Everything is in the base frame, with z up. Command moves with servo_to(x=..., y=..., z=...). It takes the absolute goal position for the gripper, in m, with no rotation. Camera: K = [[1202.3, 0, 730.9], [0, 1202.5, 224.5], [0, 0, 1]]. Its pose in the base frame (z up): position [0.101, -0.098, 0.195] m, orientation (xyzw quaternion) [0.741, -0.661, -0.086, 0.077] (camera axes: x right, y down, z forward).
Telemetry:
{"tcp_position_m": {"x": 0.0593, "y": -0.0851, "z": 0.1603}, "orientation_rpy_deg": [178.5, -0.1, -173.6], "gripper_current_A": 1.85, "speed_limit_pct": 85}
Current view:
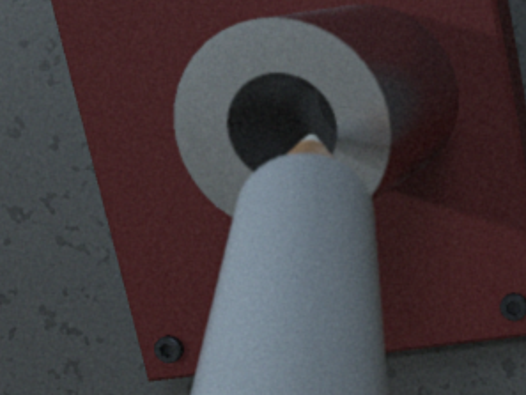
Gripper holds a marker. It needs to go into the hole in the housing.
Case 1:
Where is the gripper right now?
{"x": 0.0593, "y": -0.0851, "z": 0.1603}
